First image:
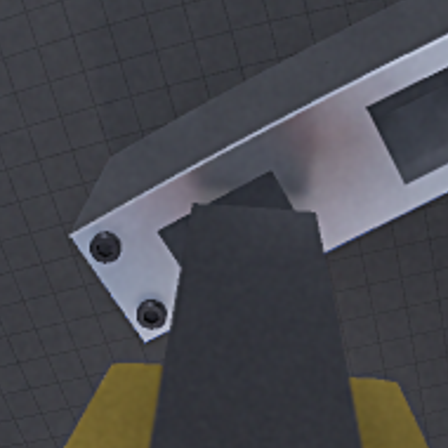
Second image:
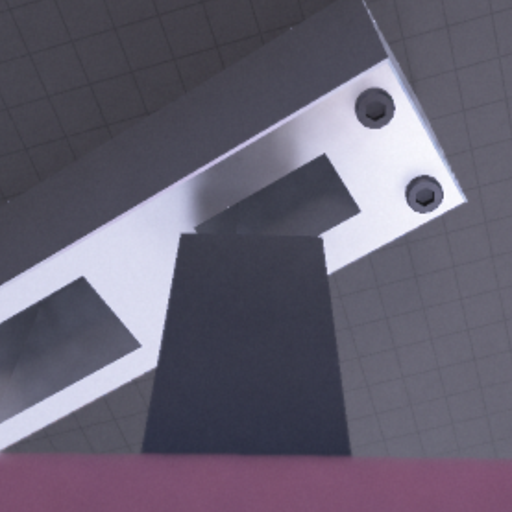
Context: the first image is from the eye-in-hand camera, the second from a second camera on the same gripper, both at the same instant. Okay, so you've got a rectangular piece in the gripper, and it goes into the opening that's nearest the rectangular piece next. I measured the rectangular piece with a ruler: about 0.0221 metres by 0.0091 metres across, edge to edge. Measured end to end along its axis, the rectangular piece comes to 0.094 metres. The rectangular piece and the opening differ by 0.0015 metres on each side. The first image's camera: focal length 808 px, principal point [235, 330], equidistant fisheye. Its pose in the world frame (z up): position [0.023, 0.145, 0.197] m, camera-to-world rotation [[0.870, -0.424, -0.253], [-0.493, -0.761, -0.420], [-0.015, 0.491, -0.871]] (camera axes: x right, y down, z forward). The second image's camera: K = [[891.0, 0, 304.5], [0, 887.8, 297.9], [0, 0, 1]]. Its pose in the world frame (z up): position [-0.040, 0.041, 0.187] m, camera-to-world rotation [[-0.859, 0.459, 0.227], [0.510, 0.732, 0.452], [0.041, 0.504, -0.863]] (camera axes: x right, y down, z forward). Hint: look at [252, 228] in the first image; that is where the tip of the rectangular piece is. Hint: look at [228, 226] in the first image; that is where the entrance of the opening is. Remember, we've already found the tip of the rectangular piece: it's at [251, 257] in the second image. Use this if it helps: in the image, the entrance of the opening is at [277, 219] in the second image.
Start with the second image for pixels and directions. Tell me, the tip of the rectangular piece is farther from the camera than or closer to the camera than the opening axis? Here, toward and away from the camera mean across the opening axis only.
Farther
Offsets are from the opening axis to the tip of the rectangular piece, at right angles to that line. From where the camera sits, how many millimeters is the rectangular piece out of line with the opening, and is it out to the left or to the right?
4.3 mm, to the left
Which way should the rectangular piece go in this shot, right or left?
It should go right.
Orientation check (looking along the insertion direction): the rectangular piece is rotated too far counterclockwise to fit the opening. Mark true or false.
False
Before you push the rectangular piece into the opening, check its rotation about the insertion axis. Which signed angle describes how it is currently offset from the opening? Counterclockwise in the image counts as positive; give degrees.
-34°
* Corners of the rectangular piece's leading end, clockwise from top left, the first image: [198, 206], [308, 214], [304, 249], [196, 242]
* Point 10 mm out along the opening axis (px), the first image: [227, 247]
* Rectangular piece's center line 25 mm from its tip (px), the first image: [252, 289]
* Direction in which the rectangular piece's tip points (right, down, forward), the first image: [0.01, -0.49, 0.87]
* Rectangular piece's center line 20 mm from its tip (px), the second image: [249, 323]
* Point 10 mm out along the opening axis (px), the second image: [278, 247]
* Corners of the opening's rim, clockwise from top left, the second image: [193, 227], [325, 152], [362, 211], [233, 282]
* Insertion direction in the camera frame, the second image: [-0.04, -0.50, 0.86]
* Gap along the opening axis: 7.7 mm
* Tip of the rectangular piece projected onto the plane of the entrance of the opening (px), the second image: [251, 236]
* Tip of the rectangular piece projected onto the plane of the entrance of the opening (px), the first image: [252, 213]
